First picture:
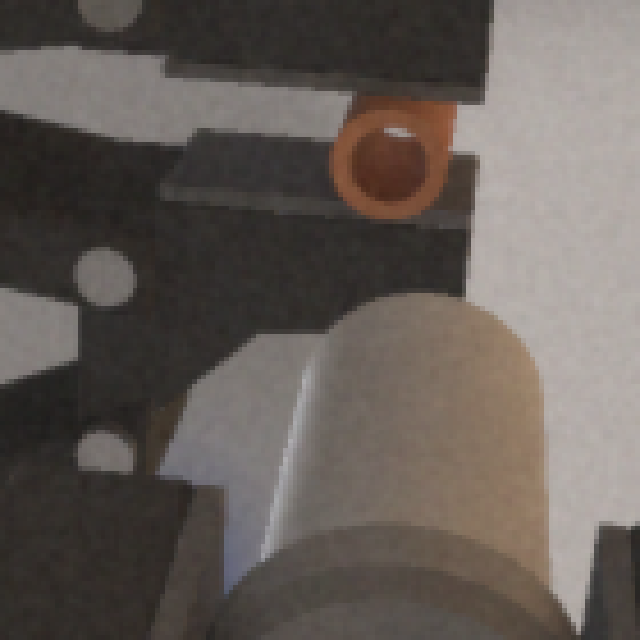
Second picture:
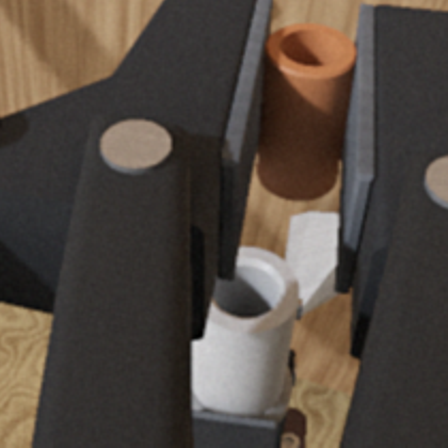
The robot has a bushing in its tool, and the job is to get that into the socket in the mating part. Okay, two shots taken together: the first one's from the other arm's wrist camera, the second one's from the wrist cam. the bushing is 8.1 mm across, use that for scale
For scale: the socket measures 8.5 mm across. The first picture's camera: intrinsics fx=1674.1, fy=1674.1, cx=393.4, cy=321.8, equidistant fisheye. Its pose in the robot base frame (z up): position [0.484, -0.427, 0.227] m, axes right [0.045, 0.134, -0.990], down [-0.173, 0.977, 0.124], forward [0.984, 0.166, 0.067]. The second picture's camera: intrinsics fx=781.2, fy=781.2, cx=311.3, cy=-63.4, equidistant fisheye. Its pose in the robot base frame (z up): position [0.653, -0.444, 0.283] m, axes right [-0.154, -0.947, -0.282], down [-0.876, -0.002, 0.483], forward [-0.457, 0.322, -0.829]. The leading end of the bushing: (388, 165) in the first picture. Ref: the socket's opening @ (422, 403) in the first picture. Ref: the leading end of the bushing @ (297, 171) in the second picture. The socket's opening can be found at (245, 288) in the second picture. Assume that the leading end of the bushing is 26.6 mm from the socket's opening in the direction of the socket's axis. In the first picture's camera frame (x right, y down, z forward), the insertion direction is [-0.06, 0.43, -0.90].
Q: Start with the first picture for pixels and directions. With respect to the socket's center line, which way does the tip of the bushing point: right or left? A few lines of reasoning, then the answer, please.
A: Tip at (388, 165)
10 mm back along its center line: (400, 122)
If it were straight, that would be at (397, 119)
The difference has a component of 3.6 px right
At about 13.37 px/mm, that's 3.6 / 13.37 = 0.3 mm
Its rear end leans asin(0.3 / 10) = 2° that way, so its tip points left
So: left

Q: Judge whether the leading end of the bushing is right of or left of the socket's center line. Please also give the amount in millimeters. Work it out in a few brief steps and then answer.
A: Tip at (388, 165), socket at (422, 403)
Gap along the axis ≈ 26.6 mm
Pushed straight in, it lands at (357, 330)
Its miss has a component of 73.8 px left
Scale that way ≈ 18.12 px/mm
Offset = 73.8 / 18.12 = 4.1 mm
So: left, 4.1 mm

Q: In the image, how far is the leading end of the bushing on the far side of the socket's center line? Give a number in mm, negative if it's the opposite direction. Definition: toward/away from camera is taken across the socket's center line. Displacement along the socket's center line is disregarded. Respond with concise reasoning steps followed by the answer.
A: The first picture: tip at (388, 165), socket at (422, 403)
The second picture: tip at (297, 171), socket at (245, 288)
Let g be the gap along the axis, d the offset away from the first picture's camera, and s the offset to the right in the first picture
s ≈ -4.1 mm
In the first picture it looks 16.1 mm out along the axis: 0.47 g - 0.88 d - 0.04 s = 16.1
In the second picture it looks 11.9 mm out along the axis: 0.58 g + 0.82 s = 11.9
Solving: g = 26.3 mm, d = -4.1 mm
So: -4.1

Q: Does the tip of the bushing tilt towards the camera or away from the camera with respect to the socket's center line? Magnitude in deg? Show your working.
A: Tip at (388, 165)
10 mm back along its center line: (400, 122)
If it were straight, that would be at (397, 119)
The difference has a component of 2.5 px away from the camera
At about 12.64 px/mm, that's 2.5 / 12.64 = 0.2 mm
Its rear end leans asin(0.2 / 10) = 1° that way, so its tip points towards the camera
So: towards, 1 deg
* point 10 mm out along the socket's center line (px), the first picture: (429, 326)
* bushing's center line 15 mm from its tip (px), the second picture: (311, 49)
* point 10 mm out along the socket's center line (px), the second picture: (250, 240)
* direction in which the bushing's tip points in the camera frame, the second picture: [-0.09, 0.88, 0.46]
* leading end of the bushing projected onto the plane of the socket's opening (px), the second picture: (275, 317)
